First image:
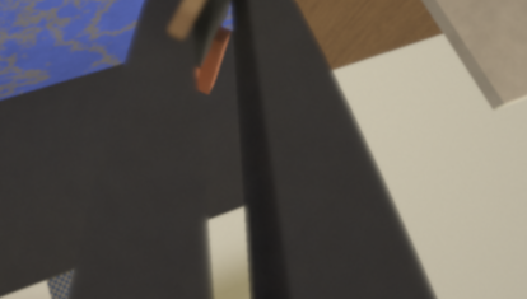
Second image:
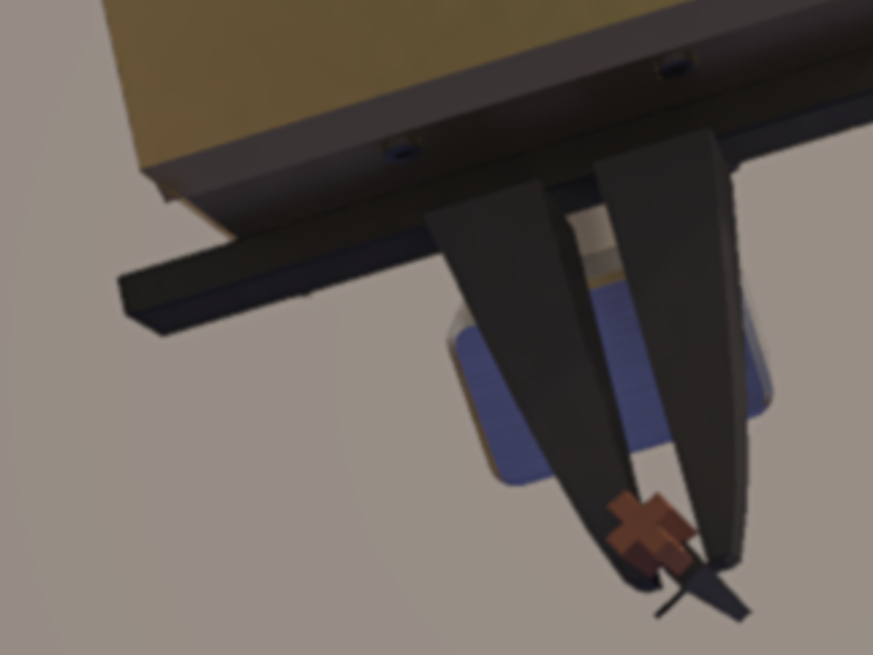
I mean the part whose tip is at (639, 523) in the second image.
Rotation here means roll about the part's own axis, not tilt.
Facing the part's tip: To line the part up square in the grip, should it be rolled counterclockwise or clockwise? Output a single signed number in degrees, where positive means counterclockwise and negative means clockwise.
-27
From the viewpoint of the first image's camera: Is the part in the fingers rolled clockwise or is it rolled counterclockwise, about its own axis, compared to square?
Clockwise
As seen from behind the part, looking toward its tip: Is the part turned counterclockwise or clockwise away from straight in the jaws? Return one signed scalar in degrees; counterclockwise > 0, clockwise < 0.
-27
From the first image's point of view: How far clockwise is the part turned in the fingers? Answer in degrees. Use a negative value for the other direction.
27
